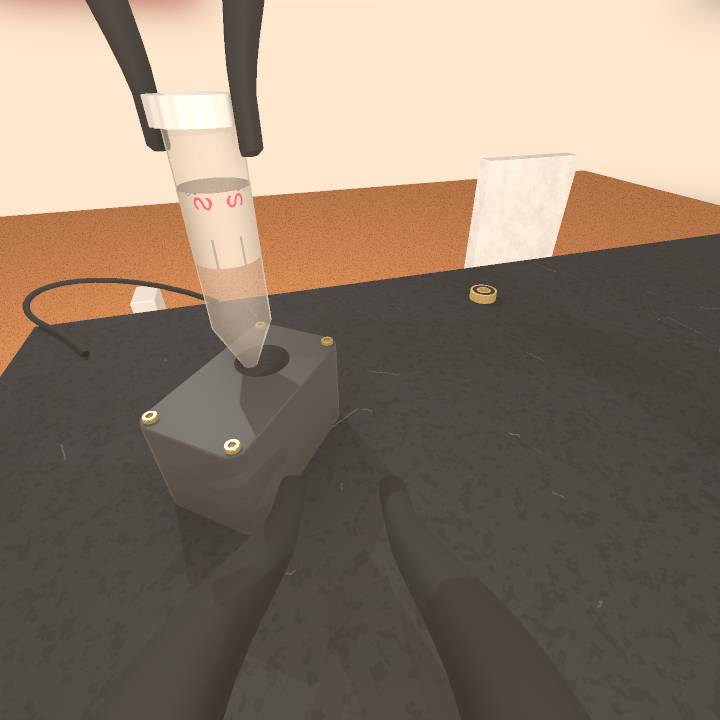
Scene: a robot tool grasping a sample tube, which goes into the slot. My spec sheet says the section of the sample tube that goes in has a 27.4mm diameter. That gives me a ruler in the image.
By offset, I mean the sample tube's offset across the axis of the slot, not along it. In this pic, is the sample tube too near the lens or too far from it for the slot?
Too near
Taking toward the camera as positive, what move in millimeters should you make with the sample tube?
-2 mm
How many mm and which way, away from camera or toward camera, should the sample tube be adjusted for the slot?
2 mm away from the camera.
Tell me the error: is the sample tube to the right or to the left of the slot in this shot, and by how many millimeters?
To the left, 6 millimeters
